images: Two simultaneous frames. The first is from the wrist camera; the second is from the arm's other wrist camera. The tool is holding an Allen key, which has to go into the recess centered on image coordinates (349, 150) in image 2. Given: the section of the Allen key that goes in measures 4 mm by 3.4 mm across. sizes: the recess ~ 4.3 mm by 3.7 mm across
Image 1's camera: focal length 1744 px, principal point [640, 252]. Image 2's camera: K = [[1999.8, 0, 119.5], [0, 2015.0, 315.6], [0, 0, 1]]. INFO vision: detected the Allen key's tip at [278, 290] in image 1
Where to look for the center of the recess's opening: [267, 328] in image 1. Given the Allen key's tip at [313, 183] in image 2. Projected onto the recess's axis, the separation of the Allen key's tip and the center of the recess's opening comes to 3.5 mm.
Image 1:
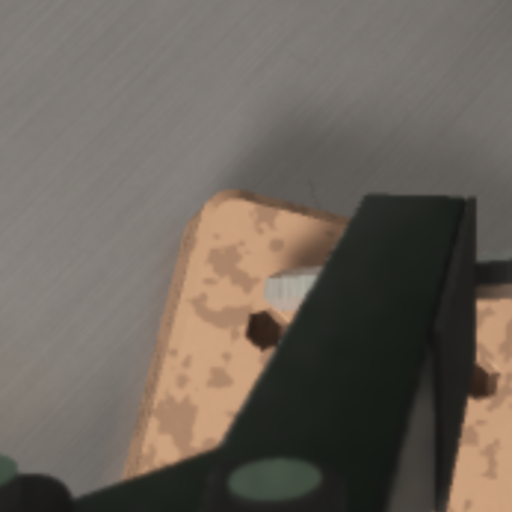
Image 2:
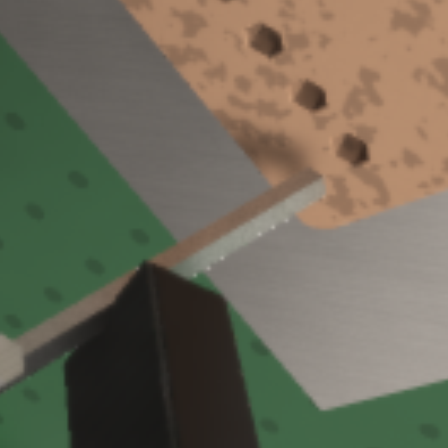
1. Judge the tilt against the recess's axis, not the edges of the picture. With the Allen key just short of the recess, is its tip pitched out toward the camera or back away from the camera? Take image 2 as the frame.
Back away from the camera

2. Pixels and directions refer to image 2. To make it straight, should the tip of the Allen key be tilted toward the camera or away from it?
The tip should be tilted 8° toward the camera.

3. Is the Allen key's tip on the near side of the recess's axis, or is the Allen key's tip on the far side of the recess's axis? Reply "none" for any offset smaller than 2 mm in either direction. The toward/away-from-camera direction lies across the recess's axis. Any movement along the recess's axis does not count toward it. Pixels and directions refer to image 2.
far side

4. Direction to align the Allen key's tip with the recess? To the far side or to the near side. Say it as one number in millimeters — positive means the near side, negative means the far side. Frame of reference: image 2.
3.3

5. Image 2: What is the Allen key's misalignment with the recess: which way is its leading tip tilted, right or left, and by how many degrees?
Right, 20 degrees

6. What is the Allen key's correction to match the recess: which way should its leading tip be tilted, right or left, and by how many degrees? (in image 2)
Left, 20 degrees

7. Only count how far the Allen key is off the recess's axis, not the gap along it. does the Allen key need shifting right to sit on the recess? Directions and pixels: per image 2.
yes

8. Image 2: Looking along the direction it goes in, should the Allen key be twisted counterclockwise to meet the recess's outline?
No.
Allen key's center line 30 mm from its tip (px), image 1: [458, 278]
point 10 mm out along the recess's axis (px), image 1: [283, 323]
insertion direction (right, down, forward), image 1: [-0.35, 0.09, 0.93]
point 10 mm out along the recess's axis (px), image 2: [313, 214]
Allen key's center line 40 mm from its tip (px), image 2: [49, 341]
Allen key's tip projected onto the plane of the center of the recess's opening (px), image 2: [325, 161]
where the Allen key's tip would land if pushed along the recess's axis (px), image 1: [273, 292]

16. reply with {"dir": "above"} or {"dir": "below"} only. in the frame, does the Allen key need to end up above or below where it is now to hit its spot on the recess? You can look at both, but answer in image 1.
{"dir": "below"}

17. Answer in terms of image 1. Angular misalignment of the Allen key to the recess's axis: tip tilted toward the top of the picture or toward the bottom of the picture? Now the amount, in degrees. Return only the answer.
up, 1 degree

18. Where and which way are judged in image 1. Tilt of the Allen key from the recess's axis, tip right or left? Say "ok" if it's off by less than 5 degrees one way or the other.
left
